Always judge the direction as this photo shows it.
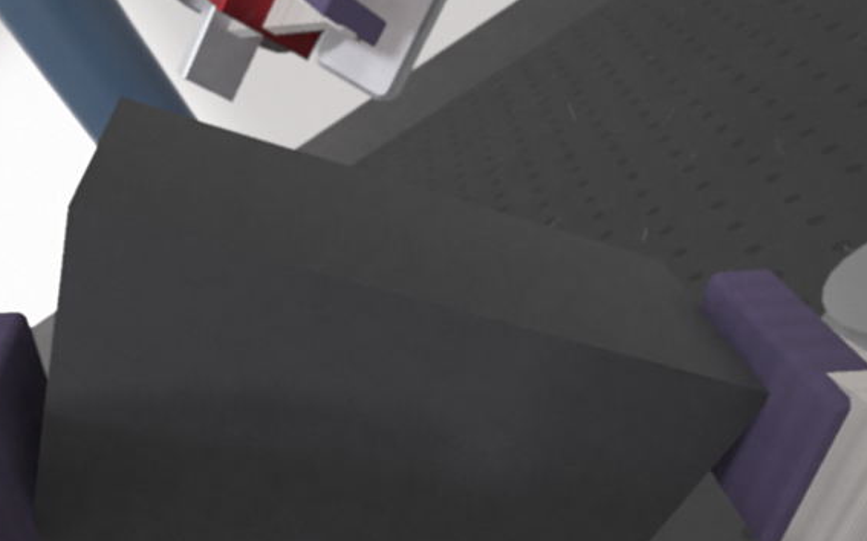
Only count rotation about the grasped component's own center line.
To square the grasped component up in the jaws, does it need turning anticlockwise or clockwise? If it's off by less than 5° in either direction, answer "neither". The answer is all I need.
Anticlockwise
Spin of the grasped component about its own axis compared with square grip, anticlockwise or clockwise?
Clockwise
